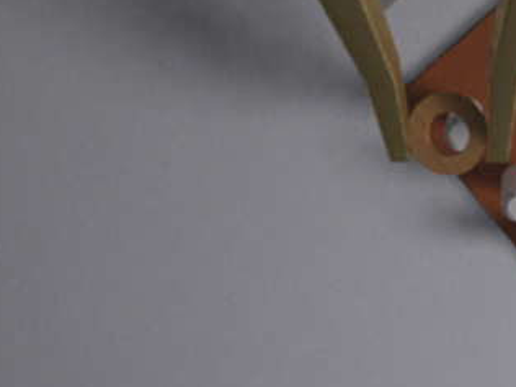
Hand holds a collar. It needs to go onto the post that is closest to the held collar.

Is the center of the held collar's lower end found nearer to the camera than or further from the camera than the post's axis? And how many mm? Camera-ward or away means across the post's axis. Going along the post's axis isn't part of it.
2.5 mm nearer
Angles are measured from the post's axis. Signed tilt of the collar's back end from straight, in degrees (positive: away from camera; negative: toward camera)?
-8.1°
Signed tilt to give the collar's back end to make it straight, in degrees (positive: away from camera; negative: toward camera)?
+8.1°
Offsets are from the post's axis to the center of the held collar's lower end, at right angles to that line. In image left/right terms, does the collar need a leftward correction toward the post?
No
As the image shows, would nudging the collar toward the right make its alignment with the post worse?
No
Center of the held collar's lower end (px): (448, 133)
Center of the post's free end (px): (461, 135)
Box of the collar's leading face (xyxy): [410, 91, 487, 172]
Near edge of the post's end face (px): (464, 123)
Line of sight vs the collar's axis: 8.6°
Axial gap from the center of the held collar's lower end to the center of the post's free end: 10.4 mm
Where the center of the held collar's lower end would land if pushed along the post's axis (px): (451, 123)
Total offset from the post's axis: 4.4 mm
